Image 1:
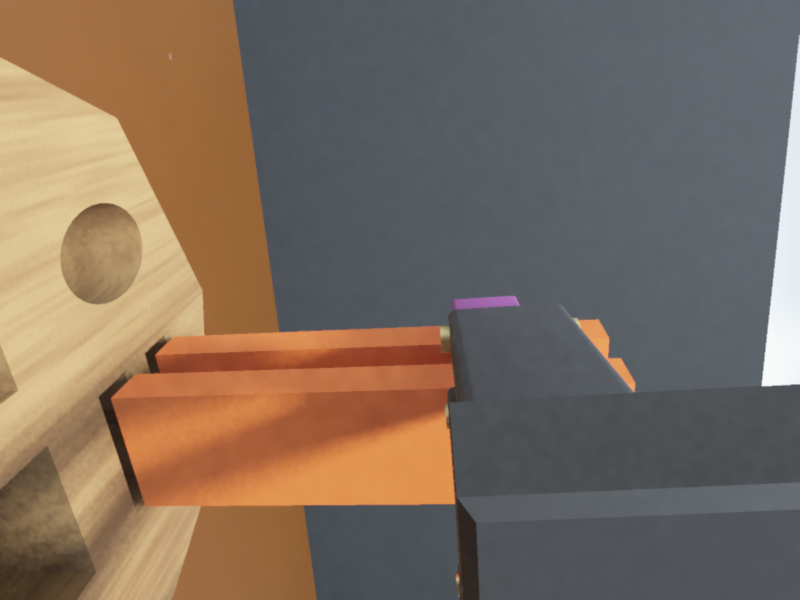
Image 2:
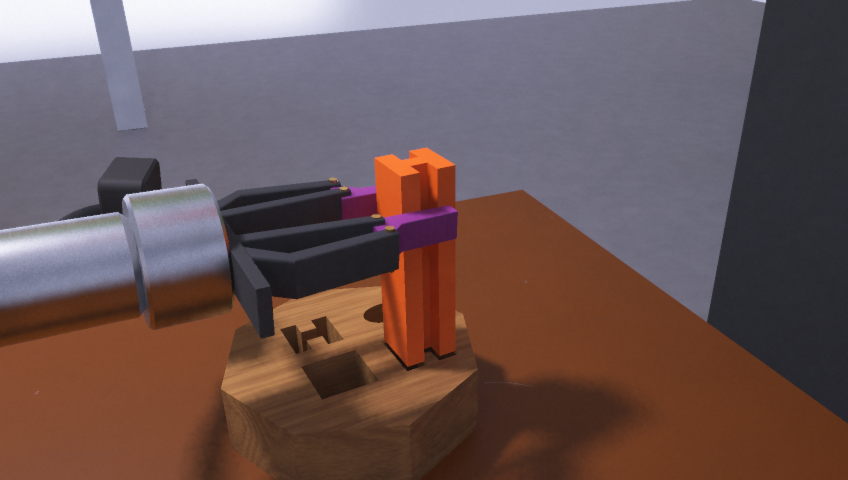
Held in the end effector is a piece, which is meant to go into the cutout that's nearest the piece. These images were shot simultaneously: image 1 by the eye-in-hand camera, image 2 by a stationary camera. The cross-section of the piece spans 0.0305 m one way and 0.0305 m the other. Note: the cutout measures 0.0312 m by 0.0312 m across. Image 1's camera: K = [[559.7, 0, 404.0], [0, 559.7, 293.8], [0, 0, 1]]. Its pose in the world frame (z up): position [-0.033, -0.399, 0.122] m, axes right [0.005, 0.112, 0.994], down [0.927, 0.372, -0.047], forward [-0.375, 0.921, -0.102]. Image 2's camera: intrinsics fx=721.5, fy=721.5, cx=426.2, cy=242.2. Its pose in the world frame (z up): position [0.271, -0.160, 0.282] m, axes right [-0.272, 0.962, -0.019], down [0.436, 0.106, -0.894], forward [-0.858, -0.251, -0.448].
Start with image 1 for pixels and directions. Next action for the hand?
It's lined up and straight, so push it straight in.

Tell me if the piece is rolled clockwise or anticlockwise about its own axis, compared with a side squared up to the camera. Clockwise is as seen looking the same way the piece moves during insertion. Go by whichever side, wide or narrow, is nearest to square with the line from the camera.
Anticlockwise

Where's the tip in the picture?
(160, 416)

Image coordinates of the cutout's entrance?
(154, 416)

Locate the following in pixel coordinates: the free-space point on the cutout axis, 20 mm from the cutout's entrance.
(228, 414)

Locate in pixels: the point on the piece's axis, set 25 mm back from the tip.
(254, 414)

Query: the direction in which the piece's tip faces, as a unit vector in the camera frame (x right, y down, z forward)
[-0.99, 0.05, 0.10]

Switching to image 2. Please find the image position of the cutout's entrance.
(419, 347)

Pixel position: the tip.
(419, 345)

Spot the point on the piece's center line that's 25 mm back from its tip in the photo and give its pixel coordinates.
(418, 307)

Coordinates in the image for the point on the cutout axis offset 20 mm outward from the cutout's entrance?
(418, 318)

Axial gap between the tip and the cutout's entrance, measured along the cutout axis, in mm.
1.8 mm

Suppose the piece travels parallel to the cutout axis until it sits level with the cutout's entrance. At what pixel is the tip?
(419, 347)

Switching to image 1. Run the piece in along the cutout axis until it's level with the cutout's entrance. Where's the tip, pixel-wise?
(153, 416)
